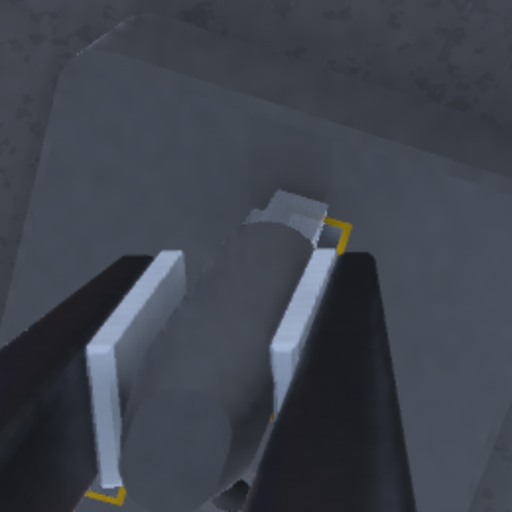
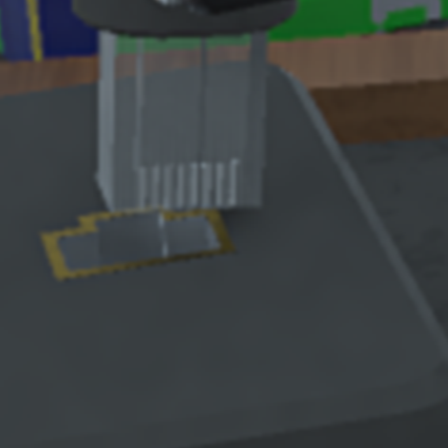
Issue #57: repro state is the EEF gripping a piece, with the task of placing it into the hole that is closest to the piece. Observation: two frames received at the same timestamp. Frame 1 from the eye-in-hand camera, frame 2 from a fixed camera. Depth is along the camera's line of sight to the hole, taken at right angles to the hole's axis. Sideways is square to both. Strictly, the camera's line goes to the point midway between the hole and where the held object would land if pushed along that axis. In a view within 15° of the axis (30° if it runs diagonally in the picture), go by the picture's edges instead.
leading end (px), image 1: (291,238)
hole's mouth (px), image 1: (305,259)
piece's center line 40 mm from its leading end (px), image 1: (194,417)
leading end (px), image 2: (178,196)
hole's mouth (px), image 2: (137,243)
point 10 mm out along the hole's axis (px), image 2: (124,122)
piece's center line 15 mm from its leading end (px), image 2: (184,11)
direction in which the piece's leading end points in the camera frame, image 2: [-0.01, 0.89, 0.45]
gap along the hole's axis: 2.3 mm
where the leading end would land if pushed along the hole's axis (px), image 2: (181,223)
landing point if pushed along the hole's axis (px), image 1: (295,229)
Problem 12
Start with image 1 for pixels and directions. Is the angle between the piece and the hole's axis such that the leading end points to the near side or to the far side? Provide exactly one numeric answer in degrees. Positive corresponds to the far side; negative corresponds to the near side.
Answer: 7
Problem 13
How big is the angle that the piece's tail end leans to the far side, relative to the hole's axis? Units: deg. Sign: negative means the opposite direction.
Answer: -7
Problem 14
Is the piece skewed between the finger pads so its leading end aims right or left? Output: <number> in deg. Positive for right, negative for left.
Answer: -1
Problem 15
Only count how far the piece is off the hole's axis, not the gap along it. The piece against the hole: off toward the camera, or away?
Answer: toward the camera
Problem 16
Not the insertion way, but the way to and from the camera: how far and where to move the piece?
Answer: 3.5 mm farther from the camera
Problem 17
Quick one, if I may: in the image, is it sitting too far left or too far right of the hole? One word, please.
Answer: left
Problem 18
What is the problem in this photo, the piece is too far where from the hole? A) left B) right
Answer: A
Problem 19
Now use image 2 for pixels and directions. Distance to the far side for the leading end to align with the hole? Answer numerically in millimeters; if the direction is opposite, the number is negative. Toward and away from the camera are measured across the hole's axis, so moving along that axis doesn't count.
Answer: -2.8
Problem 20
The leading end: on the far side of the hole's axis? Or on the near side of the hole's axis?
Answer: far side
